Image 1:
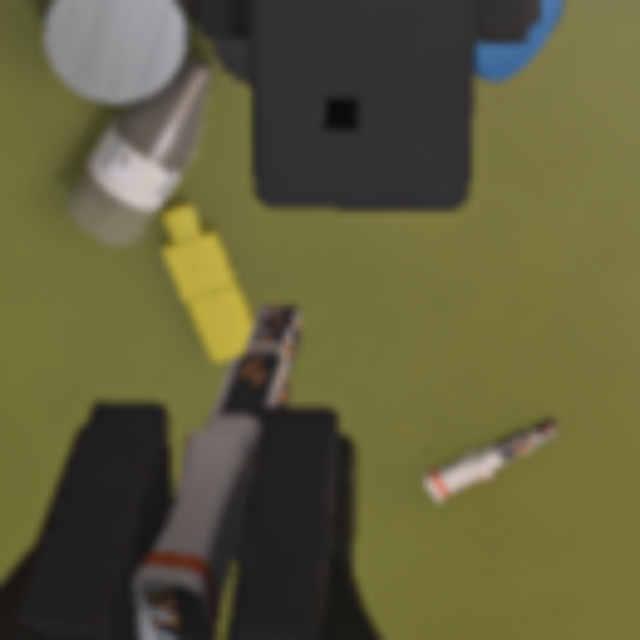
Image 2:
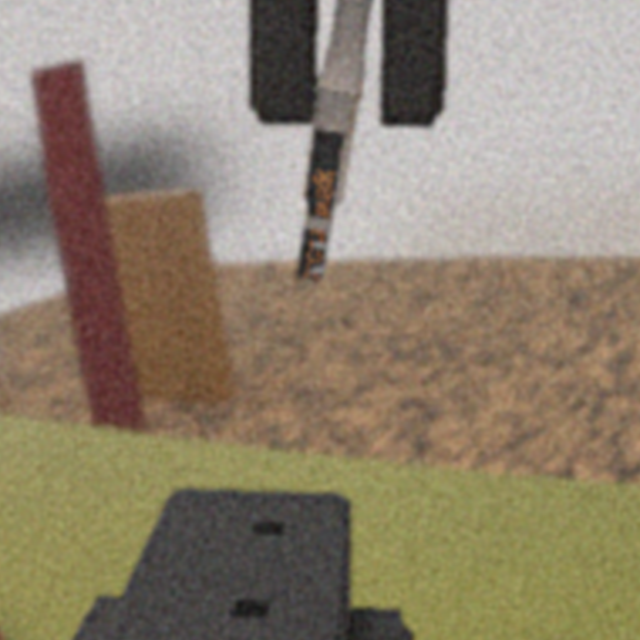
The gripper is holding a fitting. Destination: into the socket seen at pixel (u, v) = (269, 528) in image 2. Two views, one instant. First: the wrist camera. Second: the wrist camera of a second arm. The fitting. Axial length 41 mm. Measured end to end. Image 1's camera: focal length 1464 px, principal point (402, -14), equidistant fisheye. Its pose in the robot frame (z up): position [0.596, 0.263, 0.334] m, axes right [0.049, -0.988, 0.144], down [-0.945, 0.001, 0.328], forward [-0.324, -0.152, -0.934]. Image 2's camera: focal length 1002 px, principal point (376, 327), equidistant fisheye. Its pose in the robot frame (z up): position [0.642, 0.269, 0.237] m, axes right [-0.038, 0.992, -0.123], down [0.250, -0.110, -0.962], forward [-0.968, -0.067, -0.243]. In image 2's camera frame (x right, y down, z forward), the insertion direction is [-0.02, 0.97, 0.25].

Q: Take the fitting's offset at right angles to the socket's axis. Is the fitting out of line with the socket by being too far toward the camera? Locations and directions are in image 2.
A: No
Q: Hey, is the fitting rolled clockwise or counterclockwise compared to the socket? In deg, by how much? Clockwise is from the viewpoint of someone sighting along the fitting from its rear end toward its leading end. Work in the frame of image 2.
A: Unclear from this view: somewhere between 19° clockwise and 21° counterclockwise. I'd look again from closer, or from another side.
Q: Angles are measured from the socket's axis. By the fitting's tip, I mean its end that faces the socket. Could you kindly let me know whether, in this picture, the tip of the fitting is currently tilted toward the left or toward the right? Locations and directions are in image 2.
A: The tip is tilted toward the left.
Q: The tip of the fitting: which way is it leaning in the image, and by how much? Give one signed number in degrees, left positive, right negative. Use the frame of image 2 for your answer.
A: 8°
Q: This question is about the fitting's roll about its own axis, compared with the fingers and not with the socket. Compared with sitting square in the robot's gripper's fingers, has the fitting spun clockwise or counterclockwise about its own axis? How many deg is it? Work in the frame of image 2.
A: Unclear from this view: somewhere between 23° clockwise and 17° counterclockwise. I'd look again from closer, or from another side.
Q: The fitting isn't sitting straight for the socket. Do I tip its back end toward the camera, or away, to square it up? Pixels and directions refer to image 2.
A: Toward
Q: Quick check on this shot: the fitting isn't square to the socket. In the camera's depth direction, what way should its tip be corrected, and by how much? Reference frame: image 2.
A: Away from the camera, 4°
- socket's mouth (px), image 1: (340, 114)
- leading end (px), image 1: (282, 318)
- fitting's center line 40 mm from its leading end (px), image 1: (173, 622)
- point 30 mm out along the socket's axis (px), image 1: (327, 244)
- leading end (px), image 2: (309, 278)
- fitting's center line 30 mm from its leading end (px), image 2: (347, 38)
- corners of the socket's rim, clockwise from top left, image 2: (255, 520), (286, 521), (283, 535), (251, 534)
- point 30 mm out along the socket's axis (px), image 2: (266, 294)
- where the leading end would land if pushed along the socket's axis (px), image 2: (308, 502)
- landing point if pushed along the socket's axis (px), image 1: (301, 179)
